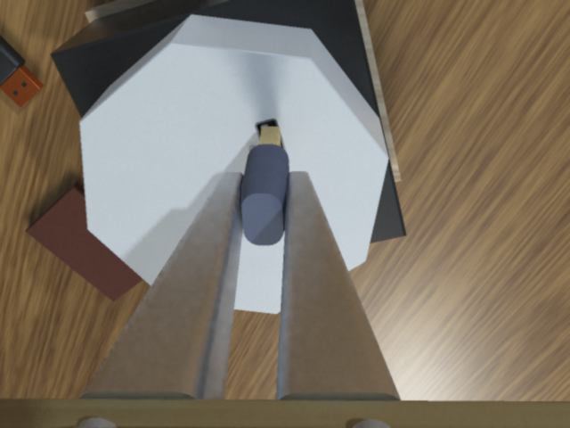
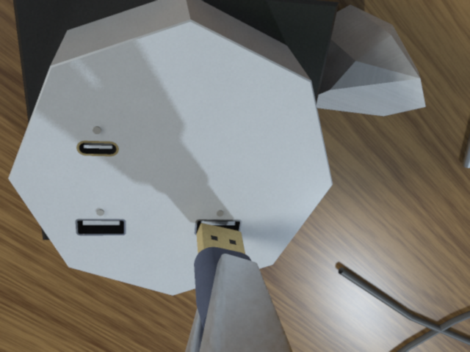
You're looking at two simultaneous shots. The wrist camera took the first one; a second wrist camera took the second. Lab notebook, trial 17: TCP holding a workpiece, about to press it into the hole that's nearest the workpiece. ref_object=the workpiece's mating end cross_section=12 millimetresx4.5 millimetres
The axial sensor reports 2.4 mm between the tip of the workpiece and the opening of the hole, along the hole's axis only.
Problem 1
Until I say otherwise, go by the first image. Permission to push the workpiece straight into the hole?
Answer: Not yet. Twist the workpiece 15° counterclockwise, as seen from its back end. Then guide it straight in.
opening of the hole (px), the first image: x=272, y=144
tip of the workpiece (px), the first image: x=271, y=148
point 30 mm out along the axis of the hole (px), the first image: x=263, y=204
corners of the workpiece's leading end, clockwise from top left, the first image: x=261, y=126, x=280, y=126, x=281, y=169, x=264, y=169
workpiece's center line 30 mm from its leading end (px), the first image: x=263, y=214
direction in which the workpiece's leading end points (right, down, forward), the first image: [0.04, -0.55, 0.84]
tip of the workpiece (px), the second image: x=218, y=232
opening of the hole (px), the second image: x=218, y=227
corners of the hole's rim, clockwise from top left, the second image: x=197, y=220, x=240, y=220, x=238, y=233, x=196, y=233
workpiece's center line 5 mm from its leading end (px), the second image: x=220, y=244
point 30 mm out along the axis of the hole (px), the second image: x=232, y=308
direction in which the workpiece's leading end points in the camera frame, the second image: [-0.11, -0.54, 0.83]
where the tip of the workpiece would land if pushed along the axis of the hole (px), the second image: x=217, y=227
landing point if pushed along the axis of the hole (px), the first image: x=272, y=144
